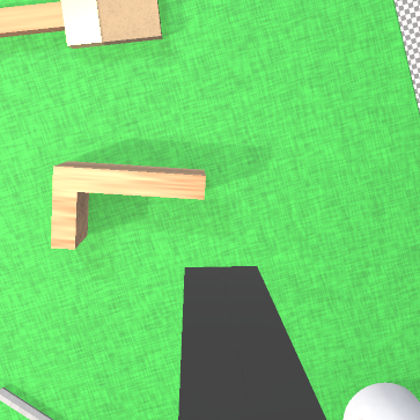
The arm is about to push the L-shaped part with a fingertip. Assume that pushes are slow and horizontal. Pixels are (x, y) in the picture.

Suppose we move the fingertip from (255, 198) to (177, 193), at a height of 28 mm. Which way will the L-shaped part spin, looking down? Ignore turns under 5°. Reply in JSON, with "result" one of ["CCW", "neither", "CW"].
{"result": "neither"}
